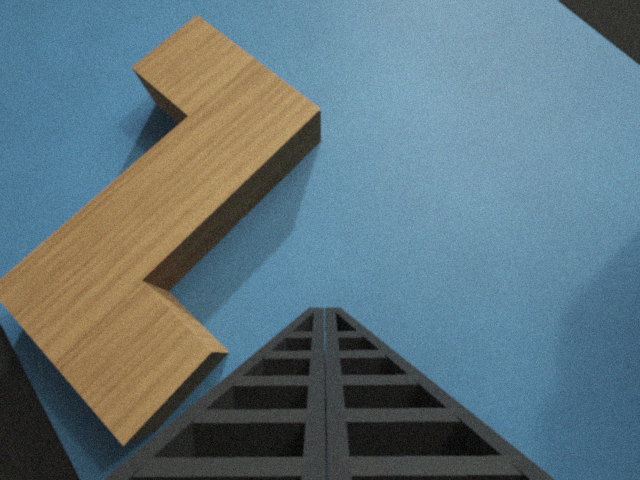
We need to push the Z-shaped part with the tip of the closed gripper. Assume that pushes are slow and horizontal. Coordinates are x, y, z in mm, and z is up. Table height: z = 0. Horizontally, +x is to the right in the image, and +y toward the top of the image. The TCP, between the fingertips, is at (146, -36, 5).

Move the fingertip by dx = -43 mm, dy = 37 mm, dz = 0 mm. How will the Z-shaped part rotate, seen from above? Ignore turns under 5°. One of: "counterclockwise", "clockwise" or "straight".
straight

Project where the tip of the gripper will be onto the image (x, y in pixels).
(181, 209)
